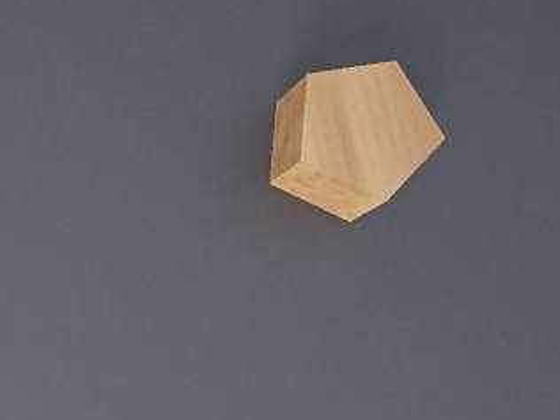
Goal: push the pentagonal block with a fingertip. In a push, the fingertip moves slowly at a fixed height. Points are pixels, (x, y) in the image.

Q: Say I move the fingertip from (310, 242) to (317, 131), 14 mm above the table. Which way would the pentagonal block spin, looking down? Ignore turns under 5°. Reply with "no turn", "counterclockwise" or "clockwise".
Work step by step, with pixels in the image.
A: In the image, it goes mostly up.
The center of mass is at (349, 139). Projected to the push's height, it's at (358, 132).
The push's line passes left of the center of mass.
Pushing up, left of the center of mass, turns it clockwise.
Answer: clockwise
